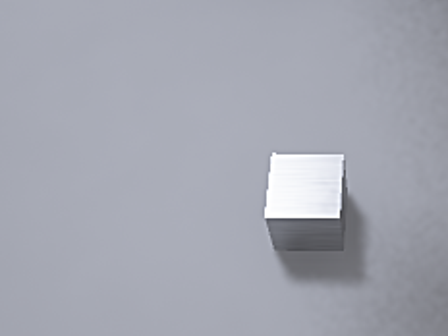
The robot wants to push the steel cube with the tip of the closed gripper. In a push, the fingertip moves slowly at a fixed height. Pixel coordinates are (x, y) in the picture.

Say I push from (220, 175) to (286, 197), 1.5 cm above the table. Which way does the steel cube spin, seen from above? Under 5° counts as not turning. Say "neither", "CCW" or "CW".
neither
